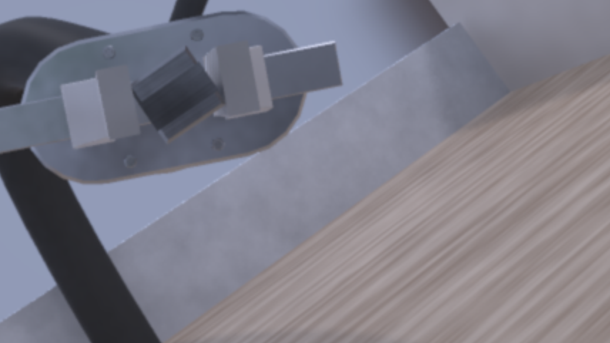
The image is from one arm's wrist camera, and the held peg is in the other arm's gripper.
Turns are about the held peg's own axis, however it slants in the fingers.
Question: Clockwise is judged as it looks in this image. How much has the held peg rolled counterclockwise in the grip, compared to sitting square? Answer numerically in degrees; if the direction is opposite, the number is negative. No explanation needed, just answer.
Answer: 23.7
